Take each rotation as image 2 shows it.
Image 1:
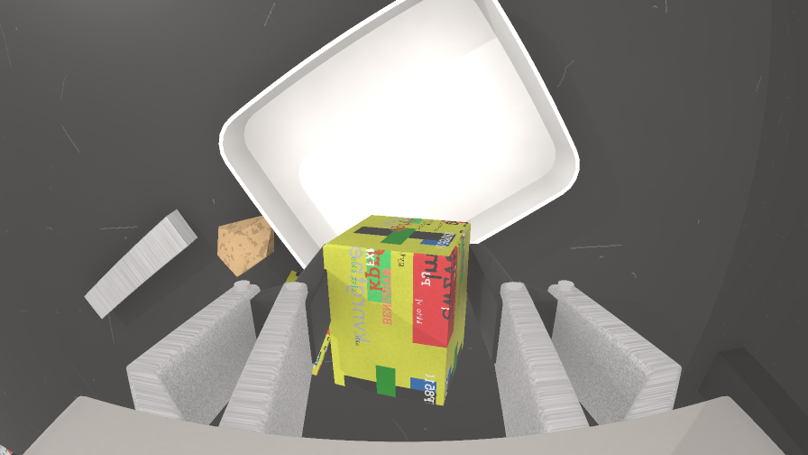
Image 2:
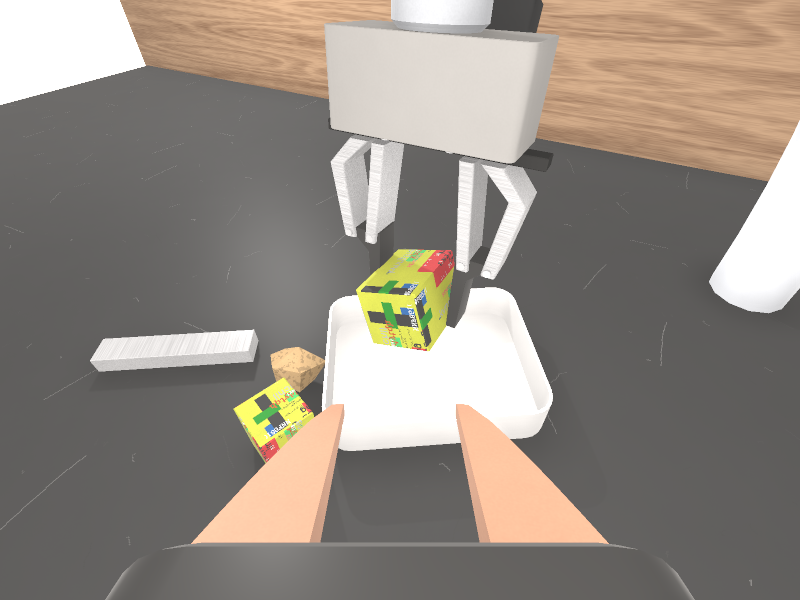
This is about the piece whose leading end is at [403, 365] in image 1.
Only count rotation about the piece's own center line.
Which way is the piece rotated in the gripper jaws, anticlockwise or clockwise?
anticlockwise
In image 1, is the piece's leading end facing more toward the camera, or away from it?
away
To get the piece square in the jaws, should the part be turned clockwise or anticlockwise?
clockwise
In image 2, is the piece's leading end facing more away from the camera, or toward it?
toward
